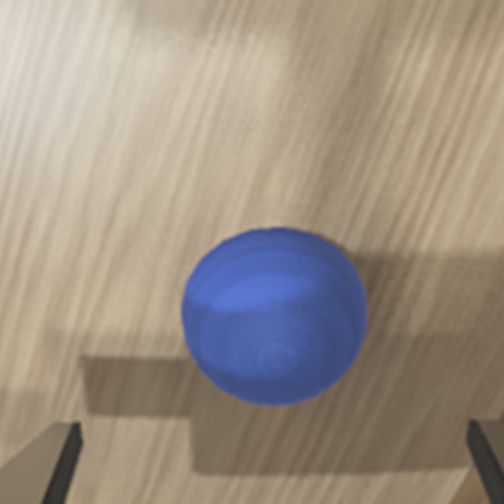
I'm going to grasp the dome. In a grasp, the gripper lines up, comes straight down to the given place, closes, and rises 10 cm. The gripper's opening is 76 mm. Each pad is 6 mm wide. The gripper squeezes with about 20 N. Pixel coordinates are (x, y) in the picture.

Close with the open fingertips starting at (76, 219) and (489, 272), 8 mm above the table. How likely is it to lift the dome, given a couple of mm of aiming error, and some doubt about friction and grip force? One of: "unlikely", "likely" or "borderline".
unlikely
